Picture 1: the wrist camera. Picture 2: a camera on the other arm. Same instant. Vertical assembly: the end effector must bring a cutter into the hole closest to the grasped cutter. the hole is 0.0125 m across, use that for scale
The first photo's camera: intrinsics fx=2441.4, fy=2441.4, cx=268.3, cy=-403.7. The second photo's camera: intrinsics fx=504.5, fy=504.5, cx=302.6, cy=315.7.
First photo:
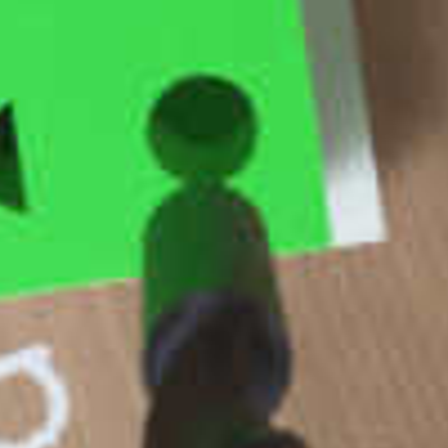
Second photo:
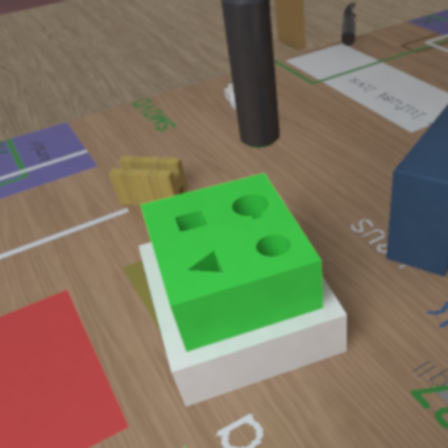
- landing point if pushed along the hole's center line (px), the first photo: [203, 142]
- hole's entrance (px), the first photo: [202, 130]
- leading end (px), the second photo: [260, 140]
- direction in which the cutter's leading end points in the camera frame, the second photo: [0.04, 0.69, 0.72]
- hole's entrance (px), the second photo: [273, 245]
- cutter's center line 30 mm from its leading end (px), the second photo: [248, 27]
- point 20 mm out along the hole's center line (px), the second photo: [267, 197]
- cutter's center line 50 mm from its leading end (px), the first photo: [222, 420]
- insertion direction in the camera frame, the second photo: [0.06, 0.68, 0.73]
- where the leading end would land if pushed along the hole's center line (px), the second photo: [274, 247]
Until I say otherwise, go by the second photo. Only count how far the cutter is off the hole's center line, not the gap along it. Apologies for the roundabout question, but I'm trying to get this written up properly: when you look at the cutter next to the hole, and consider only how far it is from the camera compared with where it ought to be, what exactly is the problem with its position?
It's too close to the camera
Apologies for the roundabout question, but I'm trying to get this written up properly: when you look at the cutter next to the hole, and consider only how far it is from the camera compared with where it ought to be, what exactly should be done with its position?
Move it farther from the camera
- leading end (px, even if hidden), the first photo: [205, 242]
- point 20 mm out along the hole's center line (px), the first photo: [203, 174]
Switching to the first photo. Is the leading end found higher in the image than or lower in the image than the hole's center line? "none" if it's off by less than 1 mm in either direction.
lower
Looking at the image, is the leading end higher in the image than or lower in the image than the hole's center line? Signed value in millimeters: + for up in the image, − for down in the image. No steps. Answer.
-1.4
